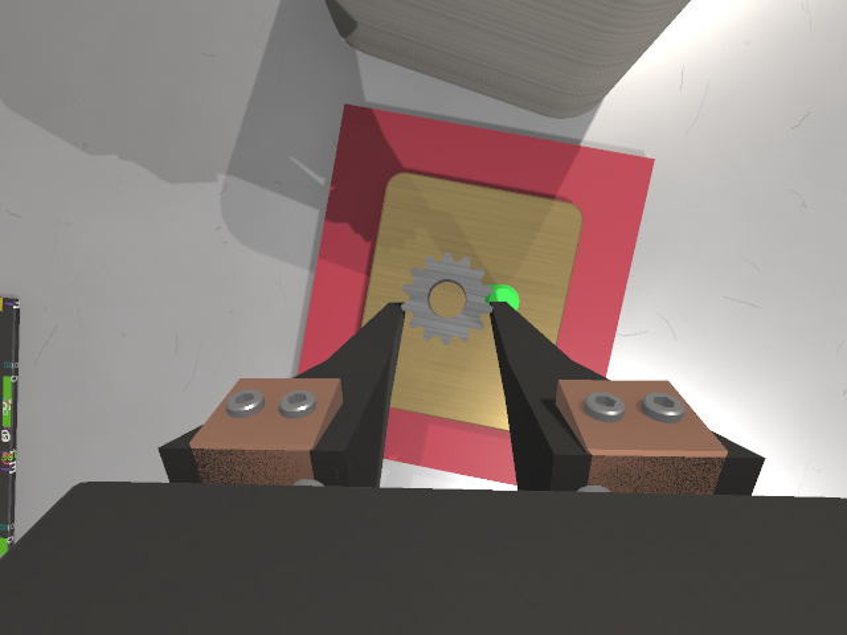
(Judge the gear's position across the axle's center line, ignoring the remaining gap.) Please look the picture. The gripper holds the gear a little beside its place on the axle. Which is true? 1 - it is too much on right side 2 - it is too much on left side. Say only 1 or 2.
2
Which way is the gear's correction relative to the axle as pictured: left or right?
Right
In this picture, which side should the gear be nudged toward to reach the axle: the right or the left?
It should be nudged toward the right.
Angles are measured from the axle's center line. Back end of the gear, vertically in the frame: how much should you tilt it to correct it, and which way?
4°, down
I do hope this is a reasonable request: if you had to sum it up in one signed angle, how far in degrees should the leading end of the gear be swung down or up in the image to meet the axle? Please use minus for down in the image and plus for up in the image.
+4°
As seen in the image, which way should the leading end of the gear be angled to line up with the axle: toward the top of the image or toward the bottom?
top
